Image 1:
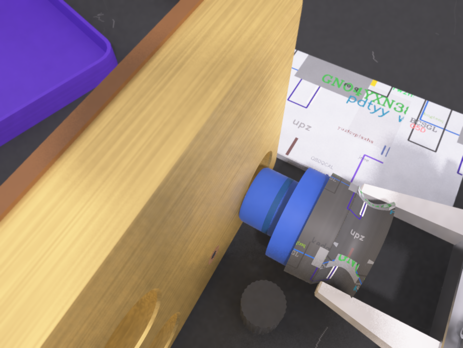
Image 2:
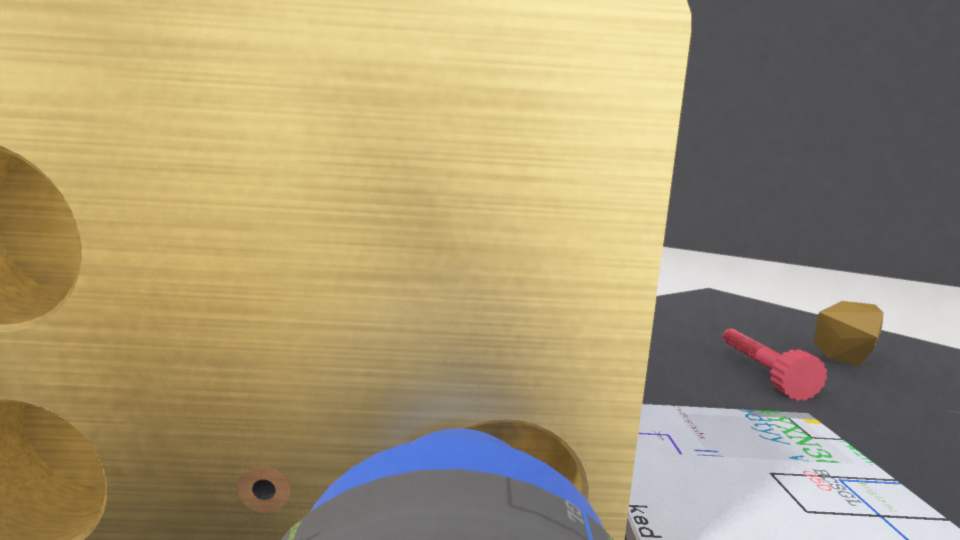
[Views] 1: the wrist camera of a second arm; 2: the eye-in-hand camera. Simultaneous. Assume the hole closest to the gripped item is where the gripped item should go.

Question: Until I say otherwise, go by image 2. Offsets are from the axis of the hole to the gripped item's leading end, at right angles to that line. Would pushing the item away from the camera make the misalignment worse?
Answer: No

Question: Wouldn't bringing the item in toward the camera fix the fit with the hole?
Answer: No

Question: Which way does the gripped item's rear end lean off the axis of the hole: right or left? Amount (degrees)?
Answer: 1° left
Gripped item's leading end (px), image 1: (252, 193)
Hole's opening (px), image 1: (258, 179)
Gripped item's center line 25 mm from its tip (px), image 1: (301, 217)
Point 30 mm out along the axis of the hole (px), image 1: (315, 206)
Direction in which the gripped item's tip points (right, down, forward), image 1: [-0.86, -0.43, 0.26]
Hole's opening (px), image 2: (503, 498)
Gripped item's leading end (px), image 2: (459, 497)
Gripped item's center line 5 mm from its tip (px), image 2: (457, 517)
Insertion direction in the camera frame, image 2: [-0.02, -0.20, 0.98]
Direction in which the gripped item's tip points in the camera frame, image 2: [0.00, -0.20, 0.98]
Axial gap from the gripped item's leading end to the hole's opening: 1.3 mm
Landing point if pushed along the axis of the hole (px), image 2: (459, 493)
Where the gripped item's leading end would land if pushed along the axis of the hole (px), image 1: (250, 192)

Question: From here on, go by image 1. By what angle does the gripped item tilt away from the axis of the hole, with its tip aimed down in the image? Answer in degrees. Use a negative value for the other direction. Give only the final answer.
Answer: -1

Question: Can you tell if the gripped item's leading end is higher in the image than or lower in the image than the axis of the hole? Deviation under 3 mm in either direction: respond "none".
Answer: Lower

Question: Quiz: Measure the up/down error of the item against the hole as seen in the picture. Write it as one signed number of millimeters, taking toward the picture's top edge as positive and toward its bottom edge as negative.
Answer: -6.9 mm
